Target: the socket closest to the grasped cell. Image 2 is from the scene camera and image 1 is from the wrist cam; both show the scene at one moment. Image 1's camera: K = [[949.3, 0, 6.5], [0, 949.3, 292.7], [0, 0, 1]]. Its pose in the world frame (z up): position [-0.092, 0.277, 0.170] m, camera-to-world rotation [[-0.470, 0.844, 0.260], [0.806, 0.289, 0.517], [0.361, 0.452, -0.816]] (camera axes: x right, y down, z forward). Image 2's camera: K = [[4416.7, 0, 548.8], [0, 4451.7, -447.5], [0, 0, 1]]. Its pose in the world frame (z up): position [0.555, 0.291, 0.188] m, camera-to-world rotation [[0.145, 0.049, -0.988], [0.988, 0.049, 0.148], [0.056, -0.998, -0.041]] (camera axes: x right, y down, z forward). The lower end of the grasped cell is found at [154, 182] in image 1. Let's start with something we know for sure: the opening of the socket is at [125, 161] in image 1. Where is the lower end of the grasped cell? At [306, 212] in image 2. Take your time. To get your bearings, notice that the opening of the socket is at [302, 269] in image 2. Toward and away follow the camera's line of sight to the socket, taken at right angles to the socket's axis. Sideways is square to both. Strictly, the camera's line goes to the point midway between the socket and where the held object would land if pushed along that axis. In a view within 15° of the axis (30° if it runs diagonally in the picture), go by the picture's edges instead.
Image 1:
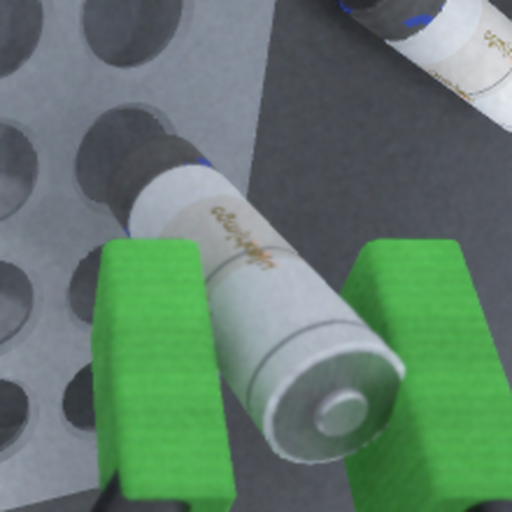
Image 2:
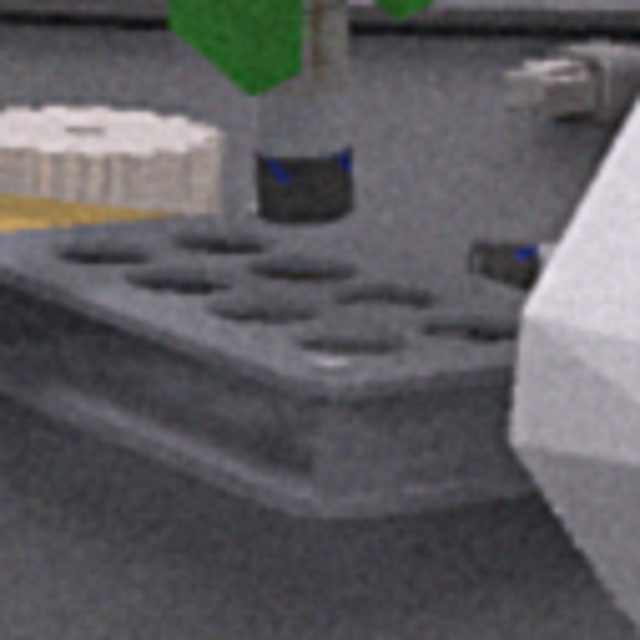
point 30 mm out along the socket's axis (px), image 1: [243, 246]
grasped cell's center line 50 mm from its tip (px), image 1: [337, 408]
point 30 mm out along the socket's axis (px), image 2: [313, 62]
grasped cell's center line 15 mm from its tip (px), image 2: [301, 112]
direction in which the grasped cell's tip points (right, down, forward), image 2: [0.03, 0.98, 0.18]
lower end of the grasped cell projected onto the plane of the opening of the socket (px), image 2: [303, 269]
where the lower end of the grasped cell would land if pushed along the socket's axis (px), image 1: [126, 161]
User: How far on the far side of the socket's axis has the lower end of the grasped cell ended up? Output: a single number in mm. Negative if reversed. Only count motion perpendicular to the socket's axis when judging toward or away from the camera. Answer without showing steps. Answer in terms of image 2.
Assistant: 0.0
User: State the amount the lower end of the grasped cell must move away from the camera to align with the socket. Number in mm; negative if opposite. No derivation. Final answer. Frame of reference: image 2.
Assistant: 0.0
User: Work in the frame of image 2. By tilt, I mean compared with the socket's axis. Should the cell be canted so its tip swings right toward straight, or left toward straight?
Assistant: Left
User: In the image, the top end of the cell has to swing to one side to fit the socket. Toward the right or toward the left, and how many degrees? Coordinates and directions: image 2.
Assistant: Toward the right, 5°
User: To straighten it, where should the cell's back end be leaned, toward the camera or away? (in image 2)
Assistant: It should be leaned away from the camera.
